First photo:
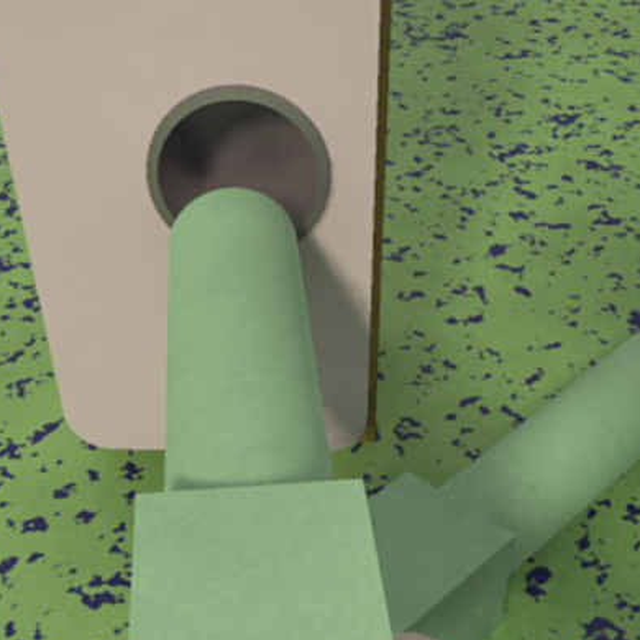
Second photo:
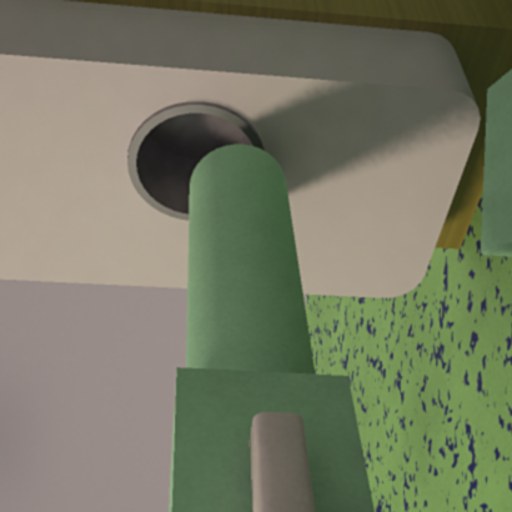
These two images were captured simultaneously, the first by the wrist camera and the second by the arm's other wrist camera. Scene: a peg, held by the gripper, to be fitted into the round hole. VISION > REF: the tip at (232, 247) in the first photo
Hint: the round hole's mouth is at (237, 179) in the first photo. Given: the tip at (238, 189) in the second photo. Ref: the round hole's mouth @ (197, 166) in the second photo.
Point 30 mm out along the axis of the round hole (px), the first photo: (218, 284)
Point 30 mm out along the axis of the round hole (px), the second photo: (197, 262)
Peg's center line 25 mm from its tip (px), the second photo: (242, 257)
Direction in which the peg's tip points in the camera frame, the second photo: [-0.04, -0.67, 0.74]
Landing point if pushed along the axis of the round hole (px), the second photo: (237, 172)
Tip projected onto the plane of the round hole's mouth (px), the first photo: (236, 228)

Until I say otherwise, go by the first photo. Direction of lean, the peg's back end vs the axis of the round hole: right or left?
Right

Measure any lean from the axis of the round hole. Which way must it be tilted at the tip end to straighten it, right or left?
right

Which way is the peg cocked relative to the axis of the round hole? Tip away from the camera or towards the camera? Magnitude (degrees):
3° away

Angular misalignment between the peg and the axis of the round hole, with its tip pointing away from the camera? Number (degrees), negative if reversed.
3

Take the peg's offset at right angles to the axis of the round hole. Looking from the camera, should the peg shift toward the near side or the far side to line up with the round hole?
Near side

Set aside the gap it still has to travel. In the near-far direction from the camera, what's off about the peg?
It's too far from the camera.

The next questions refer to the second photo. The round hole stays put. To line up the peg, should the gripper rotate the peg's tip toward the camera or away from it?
Rotate the tip 7° toward the camera.
